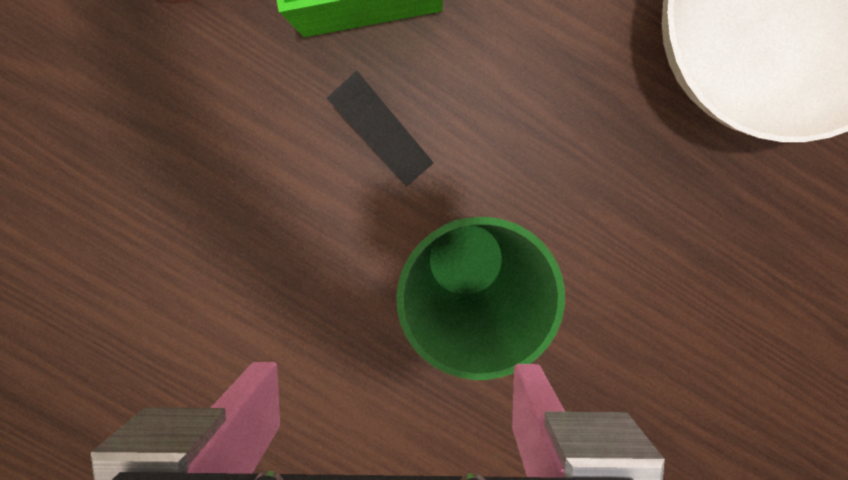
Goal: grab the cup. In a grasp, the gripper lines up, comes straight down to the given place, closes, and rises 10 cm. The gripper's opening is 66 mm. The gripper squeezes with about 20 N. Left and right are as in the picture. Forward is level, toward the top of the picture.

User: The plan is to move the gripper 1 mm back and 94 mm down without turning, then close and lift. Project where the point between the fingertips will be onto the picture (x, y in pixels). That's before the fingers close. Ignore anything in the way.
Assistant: (409, 302)

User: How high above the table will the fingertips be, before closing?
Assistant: 110 mm

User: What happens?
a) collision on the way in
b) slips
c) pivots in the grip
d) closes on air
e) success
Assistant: d

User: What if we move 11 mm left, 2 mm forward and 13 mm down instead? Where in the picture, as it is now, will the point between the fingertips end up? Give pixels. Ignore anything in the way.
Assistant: (363, 366)

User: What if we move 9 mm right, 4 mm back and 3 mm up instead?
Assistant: (428, 413)

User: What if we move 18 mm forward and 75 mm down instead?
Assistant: (408, 274)

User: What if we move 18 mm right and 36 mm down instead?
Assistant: (454, 346)

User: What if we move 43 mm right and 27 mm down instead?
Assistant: (527, 357)

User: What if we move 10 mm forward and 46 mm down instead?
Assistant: (404, 311)

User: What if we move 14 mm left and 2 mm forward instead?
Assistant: (345, 387)
